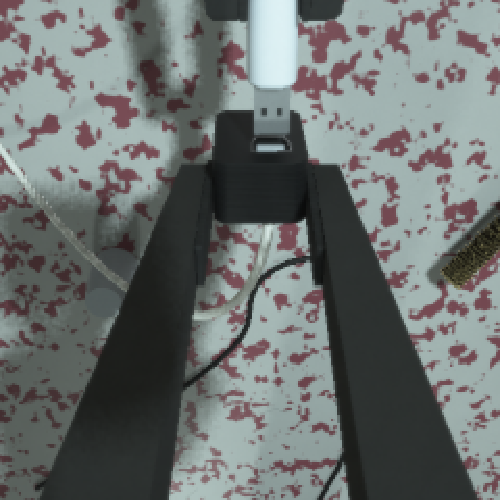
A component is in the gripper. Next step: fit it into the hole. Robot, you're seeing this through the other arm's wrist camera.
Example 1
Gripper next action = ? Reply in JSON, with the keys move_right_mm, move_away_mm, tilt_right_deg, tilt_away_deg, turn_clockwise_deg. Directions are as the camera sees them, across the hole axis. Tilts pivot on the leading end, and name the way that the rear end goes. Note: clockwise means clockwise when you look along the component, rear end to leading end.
{"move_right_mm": 0.0, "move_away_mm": 0.0, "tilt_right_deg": 0, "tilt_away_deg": 0, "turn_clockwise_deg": 0}
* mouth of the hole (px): (270, 143)
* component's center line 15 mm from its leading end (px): (271, 67)
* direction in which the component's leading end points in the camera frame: [0.00, 0.86, 0.51]
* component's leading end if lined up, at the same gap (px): (270, 128)
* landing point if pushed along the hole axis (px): (270, 143)
